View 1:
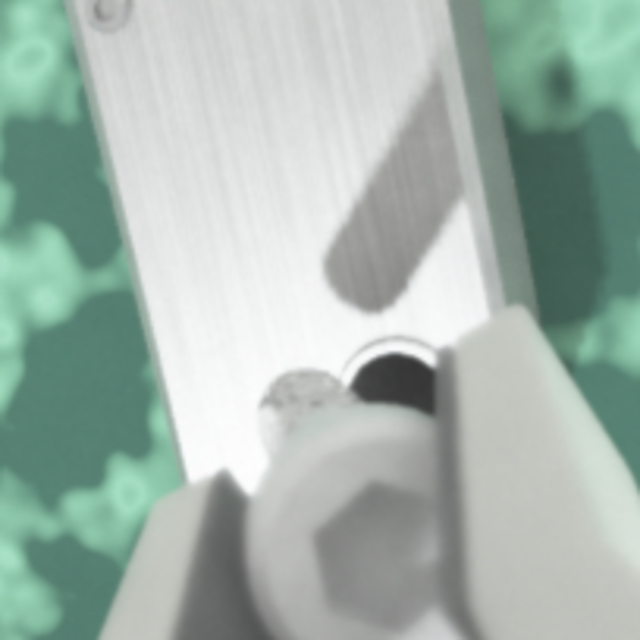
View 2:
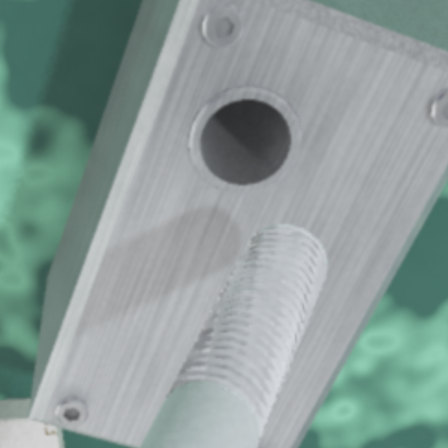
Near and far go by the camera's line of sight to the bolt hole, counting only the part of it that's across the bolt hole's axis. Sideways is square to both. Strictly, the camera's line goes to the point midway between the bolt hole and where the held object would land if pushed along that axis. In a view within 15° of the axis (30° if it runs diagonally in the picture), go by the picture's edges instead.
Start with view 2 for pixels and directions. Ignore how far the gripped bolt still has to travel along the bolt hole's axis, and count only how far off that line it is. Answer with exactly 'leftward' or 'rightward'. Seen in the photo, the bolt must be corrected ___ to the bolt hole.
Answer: leftward

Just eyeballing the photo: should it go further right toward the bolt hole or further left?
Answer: It should go further left.

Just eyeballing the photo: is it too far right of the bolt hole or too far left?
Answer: It's too far right.

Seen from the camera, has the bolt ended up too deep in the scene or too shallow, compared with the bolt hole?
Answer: Too deep

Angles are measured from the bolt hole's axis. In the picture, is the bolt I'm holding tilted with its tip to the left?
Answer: No
